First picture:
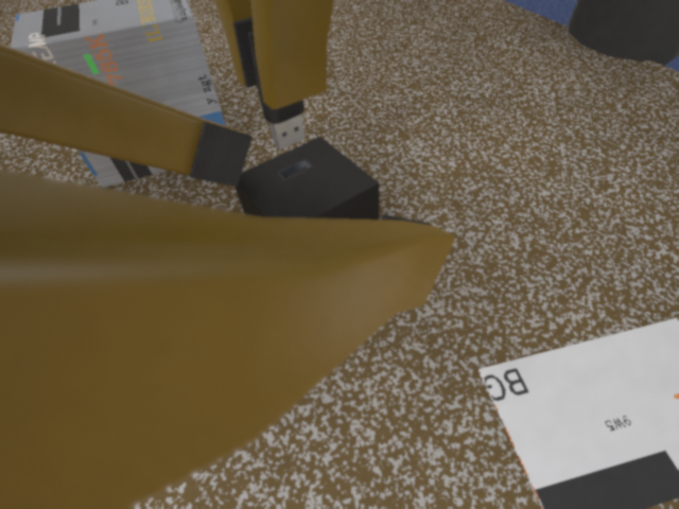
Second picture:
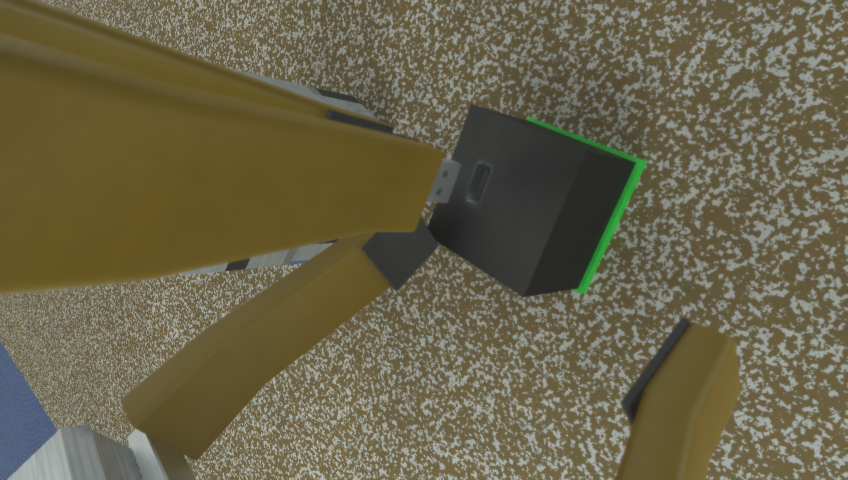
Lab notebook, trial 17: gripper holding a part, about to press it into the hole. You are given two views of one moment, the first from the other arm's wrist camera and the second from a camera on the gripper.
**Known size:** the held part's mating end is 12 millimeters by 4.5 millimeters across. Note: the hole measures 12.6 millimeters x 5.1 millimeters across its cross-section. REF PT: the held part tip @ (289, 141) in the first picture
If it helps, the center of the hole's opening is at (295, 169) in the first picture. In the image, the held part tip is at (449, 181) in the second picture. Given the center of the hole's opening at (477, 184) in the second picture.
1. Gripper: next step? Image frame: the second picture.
It's lined up and straight, so slide it straight in.
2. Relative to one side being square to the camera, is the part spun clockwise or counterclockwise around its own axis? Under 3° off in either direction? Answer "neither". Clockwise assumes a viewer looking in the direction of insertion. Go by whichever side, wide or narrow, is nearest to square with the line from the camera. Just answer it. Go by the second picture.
clockwise
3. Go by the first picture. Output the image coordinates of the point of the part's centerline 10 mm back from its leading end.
(285, 119)
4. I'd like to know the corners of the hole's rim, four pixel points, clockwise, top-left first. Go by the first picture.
(279, 172), (304, 160), (311, 166), (285, 178)
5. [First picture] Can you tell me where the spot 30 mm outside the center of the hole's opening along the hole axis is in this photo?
(282, 103)
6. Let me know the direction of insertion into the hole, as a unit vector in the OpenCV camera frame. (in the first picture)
[0.08, 0.64, 0.76]
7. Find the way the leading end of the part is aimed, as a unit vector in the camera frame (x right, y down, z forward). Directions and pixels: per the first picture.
[0.07, 0.64, 0.76]
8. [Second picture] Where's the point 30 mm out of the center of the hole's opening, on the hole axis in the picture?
(410, 176)
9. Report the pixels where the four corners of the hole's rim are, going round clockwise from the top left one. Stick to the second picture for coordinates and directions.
(479, 162), (491, 167), (476, 206), (465, 199)
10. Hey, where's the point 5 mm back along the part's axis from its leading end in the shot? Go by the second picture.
(438, 180)
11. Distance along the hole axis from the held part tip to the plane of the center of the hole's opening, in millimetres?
14 mm
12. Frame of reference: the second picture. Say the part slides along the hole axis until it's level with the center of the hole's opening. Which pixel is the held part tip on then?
(478, 184)
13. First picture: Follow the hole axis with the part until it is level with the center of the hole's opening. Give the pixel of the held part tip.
(295, 169)
